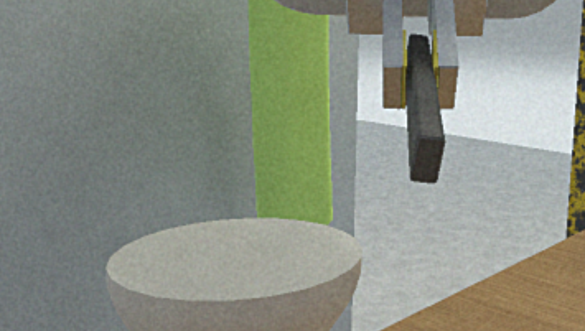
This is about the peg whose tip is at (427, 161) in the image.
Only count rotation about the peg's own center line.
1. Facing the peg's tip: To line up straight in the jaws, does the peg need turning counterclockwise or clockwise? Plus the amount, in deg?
8 deg counterclockwise

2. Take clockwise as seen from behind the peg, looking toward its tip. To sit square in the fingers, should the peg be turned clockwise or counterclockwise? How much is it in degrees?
8 deg clockwise

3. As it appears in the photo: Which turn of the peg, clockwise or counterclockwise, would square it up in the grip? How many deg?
8 deg counterclockwise

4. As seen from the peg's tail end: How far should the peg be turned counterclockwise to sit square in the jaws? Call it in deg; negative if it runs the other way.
-8
